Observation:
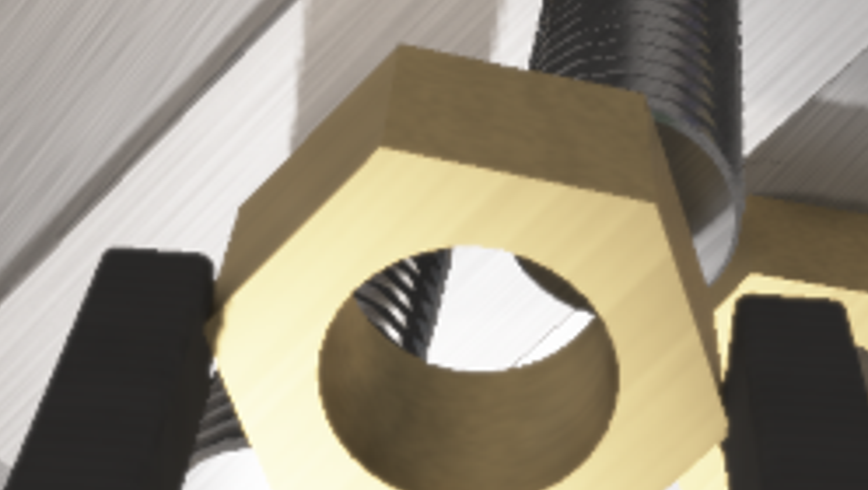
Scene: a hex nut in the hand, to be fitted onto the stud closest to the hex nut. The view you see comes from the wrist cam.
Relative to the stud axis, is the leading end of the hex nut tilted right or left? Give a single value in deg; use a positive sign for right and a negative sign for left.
-5
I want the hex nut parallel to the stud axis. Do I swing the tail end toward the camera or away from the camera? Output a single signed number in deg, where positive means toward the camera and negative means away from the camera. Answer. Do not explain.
-1
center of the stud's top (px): [619, 217]
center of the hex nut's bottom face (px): [477, 253]
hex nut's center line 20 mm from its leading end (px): [468, 377]
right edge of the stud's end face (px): [732, 237]
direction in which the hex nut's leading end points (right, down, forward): [0.02, -0.32, 0.95]
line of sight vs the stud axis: 29°
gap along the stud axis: 8.7 mm
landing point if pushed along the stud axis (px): [488, 207]
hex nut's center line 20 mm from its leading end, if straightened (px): [449, 377]
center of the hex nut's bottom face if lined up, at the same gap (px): [614, 264]
